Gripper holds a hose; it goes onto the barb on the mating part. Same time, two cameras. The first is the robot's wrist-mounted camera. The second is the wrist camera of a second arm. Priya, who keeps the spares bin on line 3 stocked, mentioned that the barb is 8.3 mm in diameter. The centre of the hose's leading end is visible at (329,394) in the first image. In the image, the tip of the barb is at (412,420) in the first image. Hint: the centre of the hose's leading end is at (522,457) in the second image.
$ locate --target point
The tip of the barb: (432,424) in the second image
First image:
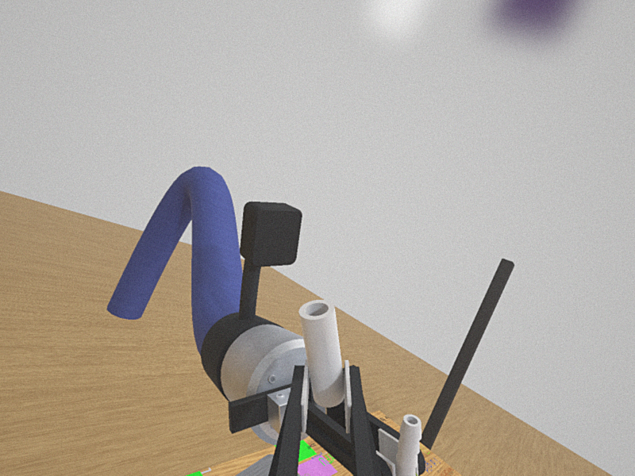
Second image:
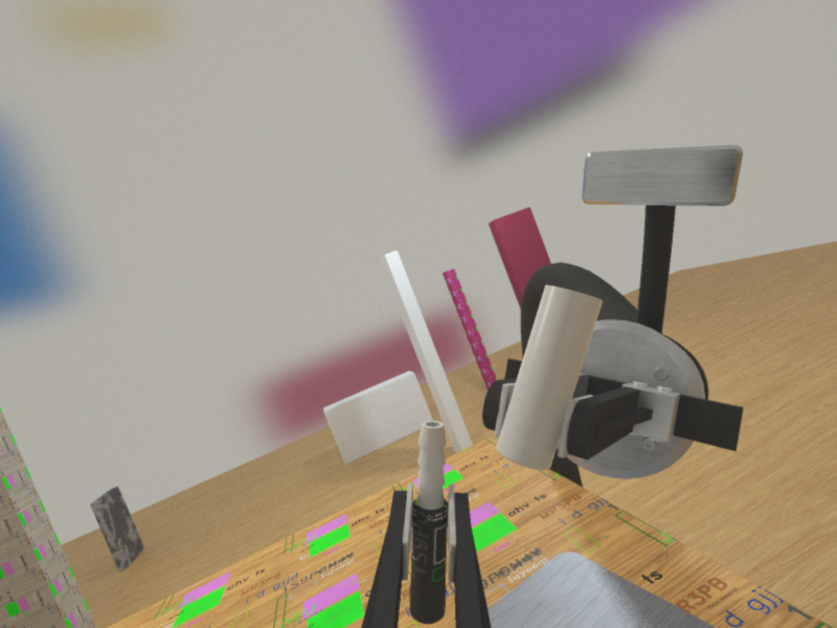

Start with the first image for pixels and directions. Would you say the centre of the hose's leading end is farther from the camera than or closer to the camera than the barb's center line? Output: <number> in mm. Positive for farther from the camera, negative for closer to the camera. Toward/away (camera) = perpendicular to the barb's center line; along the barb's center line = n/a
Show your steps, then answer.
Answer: The first image: leading end at (329,394), barb at (412,420)
The second image: leading end at (522,457), barb at (432,424)
Let g be the gap along the axis, d the offset away from the first image's camera, and s the offset to the right in the first image
s ≈ -32.8 mm
In the first image it looks 0.4 mm out along the axis: 0.8 g + 0.59 d + 0.08 s = 0.4
In the second image it looks -6.8 mm out along the axis: 0.94 g - 0.24 d + 0.23 s = -6.8
Solving: g = 1.6 mm, d = 3.0 mm
Answer: 3.0

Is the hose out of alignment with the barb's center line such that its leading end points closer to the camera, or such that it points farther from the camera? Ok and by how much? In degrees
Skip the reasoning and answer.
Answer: 12 degrees farther

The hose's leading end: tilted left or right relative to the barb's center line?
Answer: Right

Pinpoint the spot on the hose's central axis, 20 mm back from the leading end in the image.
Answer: (323,354)

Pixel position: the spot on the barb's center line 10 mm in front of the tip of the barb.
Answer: (415,396)

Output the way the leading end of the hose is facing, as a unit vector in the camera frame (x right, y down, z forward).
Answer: [0.12, 0.93, 0.34]

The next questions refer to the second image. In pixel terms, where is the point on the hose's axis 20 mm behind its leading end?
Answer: (547,377)

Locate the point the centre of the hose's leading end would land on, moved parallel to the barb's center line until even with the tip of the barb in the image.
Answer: (522,464)

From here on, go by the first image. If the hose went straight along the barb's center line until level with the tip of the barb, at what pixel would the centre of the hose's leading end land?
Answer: (329,398)

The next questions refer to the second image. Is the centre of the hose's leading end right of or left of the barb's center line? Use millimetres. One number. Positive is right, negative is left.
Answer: 23.9
